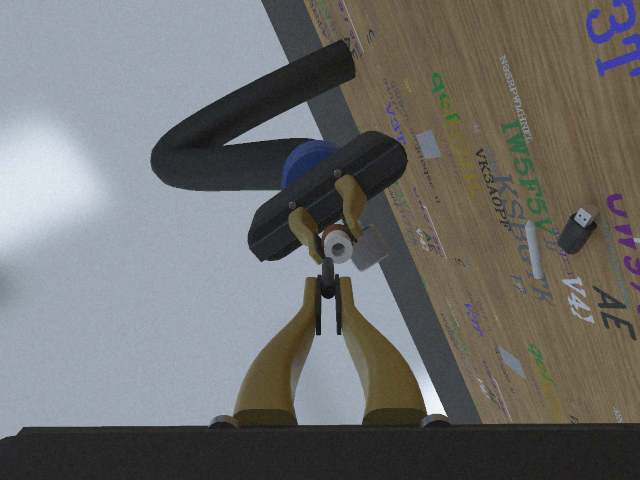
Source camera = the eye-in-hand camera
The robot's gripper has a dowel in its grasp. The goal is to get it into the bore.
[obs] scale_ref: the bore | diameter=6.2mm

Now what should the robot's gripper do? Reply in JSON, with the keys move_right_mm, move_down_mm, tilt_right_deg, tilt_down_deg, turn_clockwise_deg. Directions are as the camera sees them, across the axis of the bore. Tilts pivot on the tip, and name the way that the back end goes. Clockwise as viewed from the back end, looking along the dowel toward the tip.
{"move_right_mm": 4.6, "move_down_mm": -3.2, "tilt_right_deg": 0, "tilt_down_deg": 0, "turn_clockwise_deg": 0}
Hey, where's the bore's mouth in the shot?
[338, 250]
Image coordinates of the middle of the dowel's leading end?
[327, 262]
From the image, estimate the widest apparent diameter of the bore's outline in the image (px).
14 px
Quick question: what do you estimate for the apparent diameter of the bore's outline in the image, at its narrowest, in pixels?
14 px
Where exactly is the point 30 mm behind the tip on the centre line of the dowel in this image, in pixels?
[328, 287]
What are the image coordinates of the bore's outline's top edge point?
[338, 243]
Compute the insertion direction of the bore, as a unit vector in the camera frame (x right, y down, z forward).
[0.01, -0.22, 0.98]
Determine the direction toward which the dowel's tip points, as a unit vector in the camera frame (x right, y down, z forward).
[0.01, -0.22, 0.98]
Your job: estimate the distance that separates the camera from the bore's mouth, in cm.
15.4 cm
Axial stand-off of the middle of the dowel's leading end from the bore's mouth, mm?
Unclear when looking along the axis: roughly 3 to 20 mm. A look from the side would help.
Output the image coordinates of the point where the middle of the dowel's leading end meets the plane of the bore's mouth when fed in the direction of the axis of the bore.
[327, 257]
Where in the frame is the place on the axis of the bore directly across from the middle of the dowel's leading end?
[339, 255]
